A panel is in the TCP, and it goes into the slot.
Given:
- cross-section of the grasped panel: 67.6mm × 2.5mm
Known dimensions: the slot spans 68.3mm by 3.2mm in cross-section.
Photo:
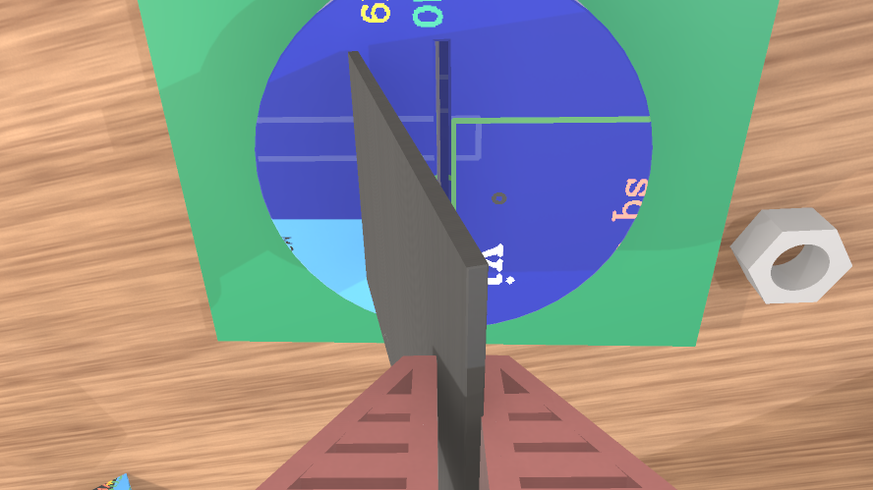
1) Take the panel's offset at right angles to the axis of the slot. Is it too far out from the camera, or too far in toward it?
Too far out from the camera, 5 mm.
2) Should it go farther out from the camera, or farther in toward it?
Farther in toward the camera, 5 mm.
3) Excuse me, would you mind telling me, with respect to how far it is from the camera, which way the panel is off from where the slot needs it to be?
Too far from the camera
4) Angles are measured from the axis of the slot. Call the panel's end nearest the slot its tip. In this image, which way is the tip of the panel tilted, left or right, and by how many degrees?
Left, 16 degrees
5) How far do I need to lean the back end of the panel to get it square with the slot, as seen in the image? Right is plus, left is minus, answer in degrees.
-16°
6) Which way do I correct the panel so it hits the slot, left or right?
right
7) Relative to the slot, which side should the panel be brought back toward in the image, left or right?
Right
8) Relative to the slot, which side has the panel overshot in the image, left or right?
Left
